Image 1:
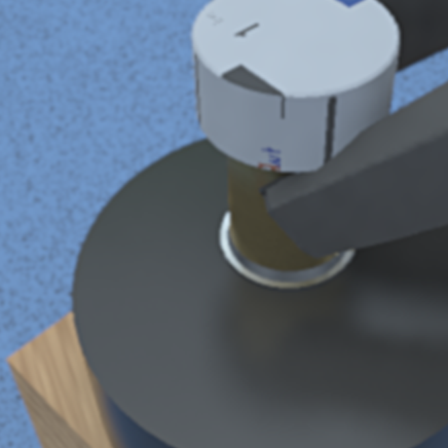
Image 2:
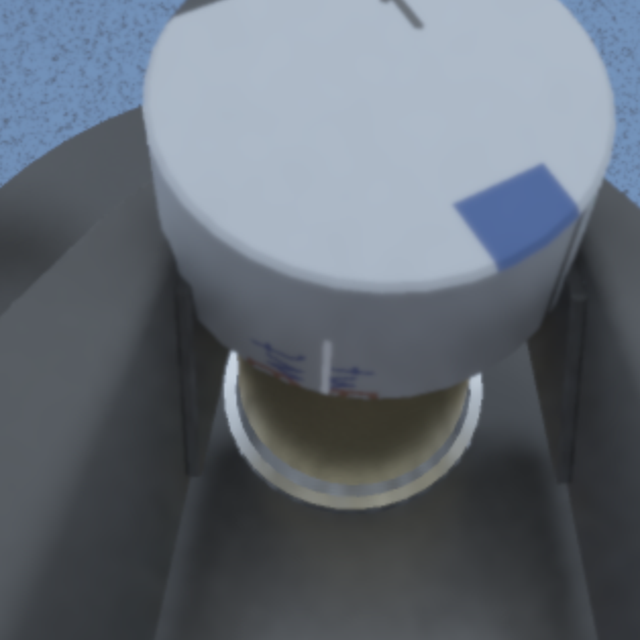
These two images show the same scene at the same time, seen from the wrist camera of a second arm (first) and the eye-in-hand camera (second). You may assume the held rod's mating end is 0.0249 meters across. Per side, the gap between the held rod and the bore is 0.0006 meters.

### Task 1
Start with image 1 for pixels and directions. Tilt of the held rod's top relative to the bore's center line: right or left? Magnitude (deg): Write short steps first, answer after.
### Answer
Lower end at (288, 227)
30 mm back along its center line: (292, 115)
If it were straight, that would be at (290, 122)
The difference has a component of 2.2 px right
At about 5.37 px/mm, that's 2.2 / 5.37 = 0.4 mm
Its top leans asin(0.4 / 30) = 1° that way, so its lower end points left
=> right, 1°
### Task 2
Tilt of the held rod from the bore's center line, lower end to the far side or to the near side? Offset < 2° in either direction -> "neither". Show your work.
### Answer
Lower end at (288, 227)
30 mm back along its center line: (292, 115)
If it were straight, that would be at (290, 122)
The difference has a component of 6.7 px to the far side
At about 3.66 px/mm, that's 6.7 / 3.66 = 1.8 mm
Its top leans asin(1.8 / 30) = 3° that way, so its lower end points to the near side
=> near side
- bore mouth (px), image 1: (288, 233)
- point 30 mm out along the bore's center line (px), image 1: (290, 130)
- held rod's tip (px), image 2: (352, 373)
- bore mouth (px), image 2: (352, 382)
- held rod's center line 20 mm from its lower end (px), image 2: (361, 278)
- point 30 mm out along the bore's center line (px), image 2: (348, 226)
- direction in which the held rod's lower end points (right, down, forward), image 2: [-0.04, 0.63, 0.78]
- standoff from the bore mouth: 2.1 mm
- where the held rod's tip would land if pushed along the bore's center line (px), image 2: (352, 382)
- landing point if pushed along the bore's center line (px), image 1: (288, 233)
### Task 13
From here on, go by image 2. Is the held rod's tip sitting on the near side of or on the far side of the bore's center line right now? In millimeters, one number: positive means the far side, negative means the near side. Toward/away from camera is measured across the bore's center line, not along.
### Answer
0.0
